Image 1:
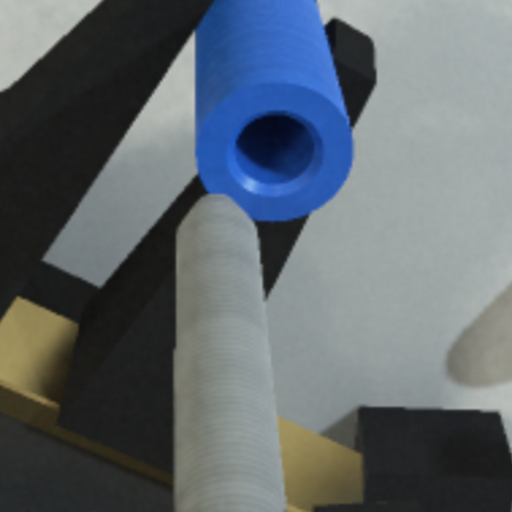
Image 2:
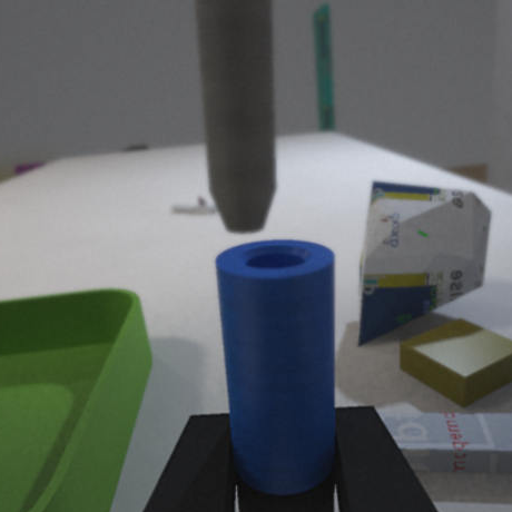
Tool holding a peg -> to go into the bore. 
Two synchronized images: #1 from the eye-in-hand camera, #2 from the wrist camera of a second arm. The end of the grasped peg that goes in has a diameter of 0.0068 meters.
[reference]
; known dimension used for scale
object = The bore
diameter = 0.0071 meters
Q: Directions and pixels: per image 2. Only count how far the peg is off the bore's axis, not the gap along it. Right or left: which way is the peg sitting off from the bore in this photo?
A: left
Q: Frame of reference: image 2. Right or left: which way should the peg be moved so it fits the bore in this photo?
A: right
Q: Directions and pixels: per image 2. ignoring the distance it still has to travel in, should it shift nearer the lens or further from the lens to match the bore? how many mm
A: further from the lens, 5.3 mm
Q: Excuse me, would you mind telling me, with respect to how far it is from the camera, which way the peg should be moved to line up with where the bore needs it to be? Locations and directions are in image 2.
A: Farther from the camera
